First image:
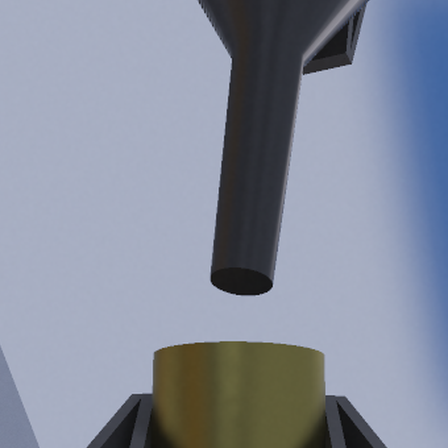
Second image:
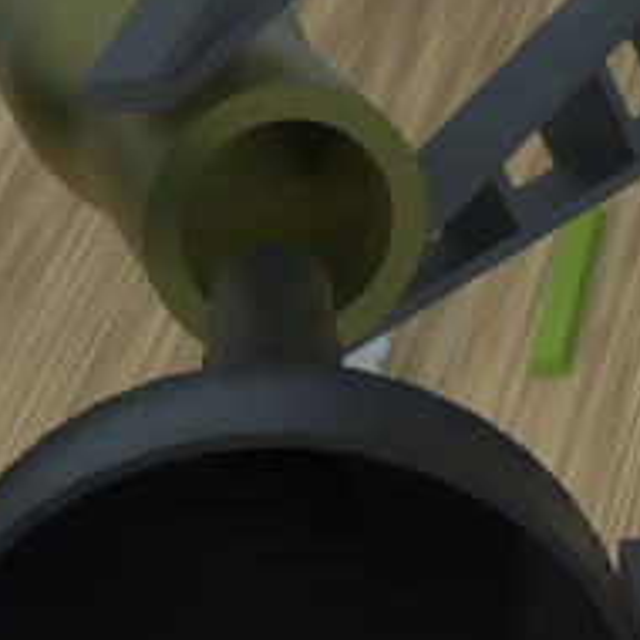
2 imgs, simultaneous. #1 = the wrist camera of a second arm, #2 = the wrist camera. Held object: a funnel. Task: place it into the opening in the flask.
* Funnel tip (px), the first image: (241, 282)
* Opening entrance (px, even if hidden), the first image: (239, 356)
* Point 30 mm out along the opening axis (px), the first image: (241, 165)
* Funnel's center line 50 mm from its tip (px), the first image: (271, 28)
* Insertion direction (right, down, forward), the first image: [-0.01, 0.99, -0.16]
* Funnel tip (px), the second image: (272, 298)
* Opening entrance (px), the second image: (287, 226)
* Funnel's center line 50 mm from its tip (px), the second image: (275, 560)
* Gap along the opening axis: 12.7 mm
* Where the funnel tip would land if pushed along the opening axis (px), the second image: (238, 253)
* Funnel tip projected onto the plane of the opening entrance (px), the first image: (240, 361)

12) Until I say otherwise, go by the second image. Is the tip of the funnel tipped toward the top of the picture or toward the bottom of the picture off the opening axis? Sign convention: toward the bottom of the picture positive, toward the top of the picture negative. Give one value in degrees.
-0.6

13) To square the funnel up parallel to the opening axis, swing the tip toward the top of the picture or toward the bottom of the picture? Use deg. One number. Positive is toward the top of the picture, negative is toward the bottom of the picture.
-0.6

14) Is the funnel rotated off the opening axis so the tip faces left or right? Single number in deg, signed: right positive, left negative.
13.4

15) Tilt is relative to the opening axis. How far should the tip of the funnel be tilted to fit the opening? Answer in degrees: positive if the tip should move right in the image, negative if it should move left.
-13.4°

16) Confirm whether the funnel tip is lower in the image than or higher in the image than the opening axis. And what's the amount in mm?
Lower, 2.1 mm

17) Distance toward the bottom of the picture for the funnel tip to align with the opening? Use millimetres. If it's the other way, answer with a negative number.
-2.1

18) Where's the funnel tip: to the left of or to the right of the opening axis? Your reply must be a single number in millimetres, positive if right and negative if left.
-4.5

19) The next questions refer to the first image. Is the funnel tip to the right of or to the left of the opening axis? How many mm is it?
Right, 0.2 mm
